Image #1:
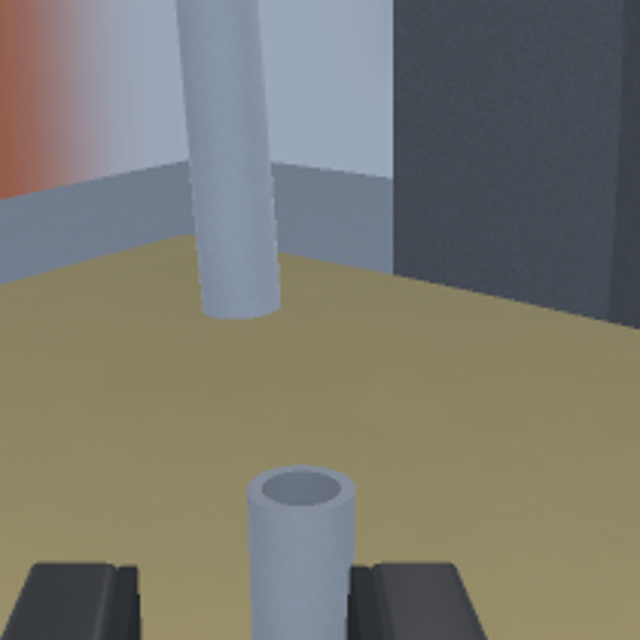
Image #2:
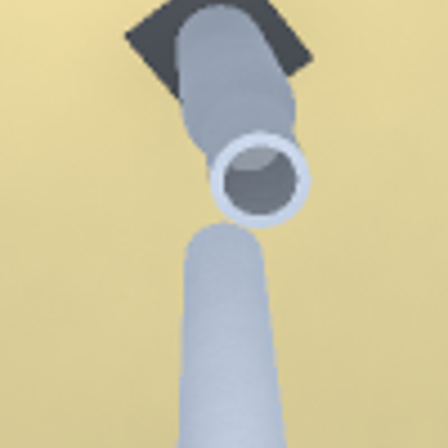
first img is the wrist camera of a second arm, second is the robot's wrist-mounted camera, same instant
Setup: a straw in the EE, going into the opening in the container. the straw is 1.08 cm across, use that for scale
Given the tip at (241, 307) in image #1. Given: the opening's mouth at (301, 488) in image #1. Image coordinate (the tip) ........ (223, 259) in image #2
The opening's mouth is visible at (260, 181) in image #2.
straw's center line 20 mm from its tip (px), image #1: (230, 164)
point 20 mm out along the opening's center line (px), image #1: (299, 357)
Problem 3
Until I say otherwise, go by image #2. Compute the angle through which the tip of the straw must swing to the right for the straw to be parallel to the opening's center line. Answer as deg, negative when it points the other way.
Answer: -2
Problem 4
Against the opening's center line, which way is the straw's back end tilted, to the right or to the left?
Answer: left
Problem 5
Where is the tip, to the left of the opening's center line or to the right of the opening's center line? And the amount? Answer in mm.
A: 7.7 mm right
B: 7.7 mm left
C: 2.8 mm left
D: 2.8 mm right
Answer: B
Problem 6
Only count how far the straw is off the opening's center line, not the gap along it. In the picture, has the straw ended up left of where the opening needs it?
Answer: Yes
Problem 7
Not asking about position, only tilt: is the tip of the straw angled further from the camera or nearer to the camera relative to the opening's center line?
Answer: nearer
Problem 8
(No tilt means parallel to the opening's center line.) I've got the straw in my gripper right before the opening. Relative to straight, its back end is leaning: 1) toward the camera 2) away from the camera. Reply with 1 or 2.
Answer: 2
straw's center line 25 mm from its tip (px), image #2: (226, 328)
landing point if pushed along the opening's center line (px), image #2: (216, 208)
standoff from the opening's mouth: 26.7 mm
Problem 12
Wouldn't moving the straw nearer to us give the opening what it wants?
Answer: Yes
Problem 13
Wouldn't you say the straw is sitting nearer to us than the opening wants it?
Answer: No
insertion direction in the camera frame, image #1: [0.03, 0.91, 0.41]
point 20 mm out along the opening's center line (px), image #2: (270, 215)
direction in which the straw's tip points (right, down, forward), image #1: [0.08, 0.91, 0.41]
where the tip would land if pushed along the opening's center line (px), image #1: (247, 481)
